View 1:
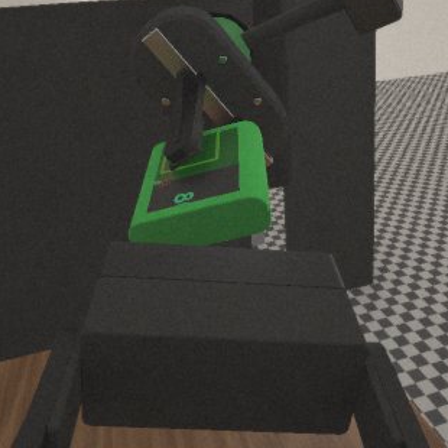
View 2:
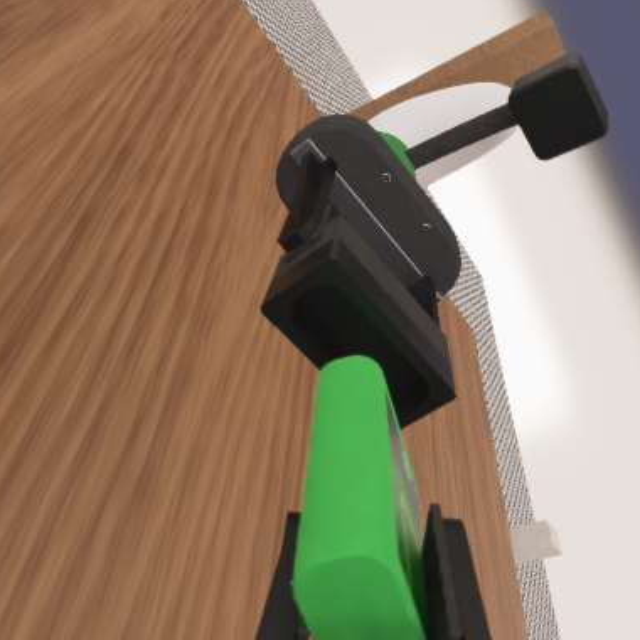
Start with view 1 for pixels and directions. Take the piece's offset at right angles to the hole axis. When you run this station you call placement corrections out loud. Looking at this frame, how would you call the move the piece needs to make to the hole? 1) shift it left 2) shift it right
2
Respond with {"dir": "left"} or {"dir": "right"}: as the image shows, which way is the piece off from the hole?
{"dir": "left"}
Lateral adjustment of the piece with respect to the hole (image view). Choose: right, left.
Right
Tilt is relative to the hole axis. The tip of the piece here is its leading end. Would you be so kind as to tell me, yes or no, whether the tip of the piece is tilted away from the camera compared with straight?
Yes
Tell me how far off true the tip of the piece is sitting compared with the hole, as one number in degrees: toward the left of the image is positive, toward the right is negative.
3°
